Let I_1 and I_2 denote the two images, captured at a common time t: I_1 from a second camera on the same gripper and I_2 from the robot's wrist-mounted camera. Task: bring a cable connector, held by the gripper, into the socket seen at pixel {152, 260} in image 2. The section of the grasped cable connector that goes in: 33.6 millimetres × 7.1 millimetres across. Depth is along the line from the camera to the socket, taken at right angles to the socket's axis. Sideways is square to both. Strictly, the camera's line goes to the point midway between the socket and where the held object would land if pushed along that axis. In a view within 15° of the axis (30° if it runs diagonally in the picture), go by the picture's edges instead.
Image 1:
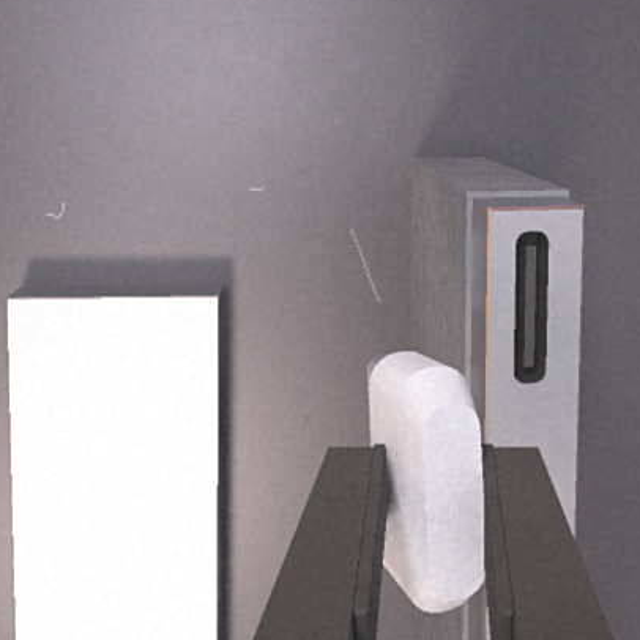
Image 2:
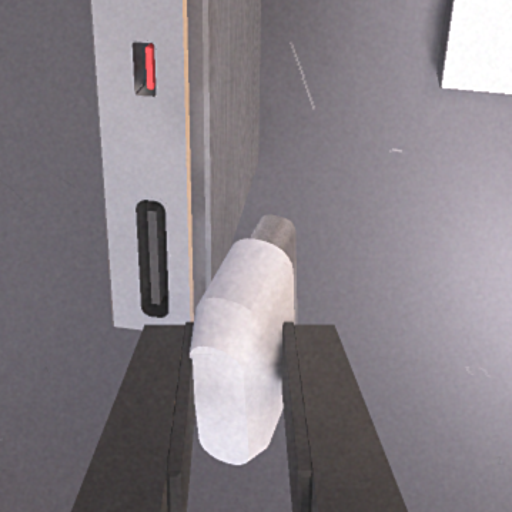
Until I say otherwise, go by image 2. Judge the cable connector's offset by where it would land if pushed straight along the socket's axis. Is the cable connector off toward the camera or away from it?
toward

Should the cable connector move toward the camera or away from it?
away

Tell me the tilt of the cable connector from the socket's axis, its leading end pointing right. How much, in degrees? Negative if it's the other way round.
+9

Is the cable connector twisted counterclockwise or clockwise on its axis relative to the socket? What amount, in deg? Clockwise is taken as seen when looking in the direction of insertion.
1 degree counterclockwise

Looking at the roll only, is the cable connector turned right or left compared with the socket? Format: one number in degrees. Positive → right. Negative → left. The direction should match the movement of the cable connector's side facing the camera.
-1

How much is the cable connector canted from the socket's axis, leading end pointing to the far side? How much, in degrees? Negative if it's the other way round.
-12

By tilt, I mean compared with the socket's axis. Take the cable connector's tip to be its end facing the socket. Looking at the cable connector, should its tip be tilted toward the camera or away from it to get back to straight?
away
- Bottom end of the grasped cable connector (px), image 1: (389, 446)
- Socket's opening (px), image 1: (531, 308)
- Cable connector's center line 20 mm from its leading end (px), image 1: (429, 480)
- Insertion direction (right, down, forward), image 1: [-0.17, -0.12, 0.98]
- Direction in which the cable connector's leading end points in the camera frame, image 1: [-0.37, 0.04, 0.93]
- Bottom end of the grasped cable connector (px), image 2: (279, 282)
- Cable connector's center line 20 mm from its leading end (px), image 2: (242, 360)
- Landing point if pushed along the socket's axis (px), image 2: (293, 213)
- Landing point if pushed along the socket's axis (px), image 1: (374, 392)
